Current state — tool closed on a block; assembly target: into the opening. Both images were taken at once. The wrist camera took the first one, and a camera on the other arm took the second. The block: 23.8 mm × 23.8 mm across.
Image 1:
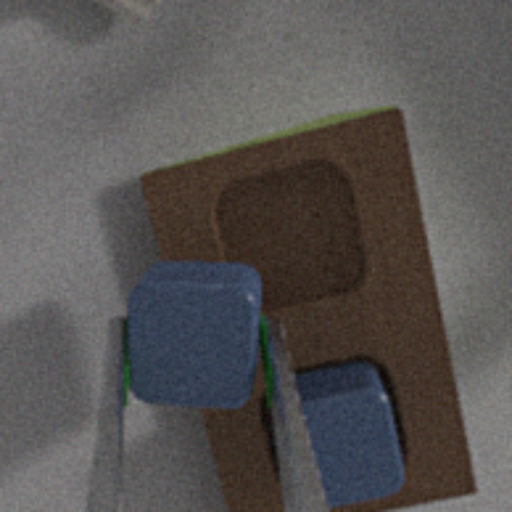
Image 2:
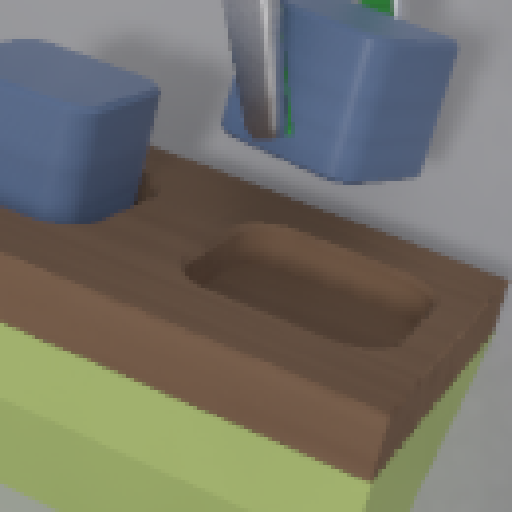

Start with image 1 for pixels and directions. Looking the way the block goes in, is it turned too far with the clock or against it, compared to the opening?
With it
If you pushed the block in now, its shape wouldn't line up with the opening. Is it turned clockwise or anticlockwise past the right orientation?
It's turned clockwise past it.
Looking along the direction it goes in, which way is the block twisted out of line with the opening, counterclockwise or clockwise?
It's twisted 15° clockwise out of line.
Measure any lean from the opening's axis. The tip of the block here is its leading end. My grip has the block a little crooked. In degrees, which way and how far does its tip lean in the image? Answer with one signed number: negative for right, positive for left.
-4°
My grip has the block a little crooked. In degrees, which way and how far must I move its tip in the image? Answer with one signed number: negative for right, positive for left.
4°
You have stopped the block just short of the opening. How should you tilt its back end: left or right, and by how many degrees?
Right, 4°
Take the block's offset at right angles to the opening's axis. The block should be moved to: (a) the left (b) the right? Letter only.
b
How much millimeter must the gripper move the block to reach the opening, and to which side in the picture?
17.7 mm to the right
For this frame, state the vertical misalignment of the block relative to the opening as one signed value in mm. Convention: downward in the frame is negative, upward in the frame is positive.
-14.9 mm
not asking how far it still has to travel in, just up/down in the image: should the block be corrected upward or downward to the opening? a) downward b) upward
b
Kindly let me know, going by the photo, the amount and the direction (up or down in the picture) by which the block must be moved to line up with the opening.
Up, 14.9 mm
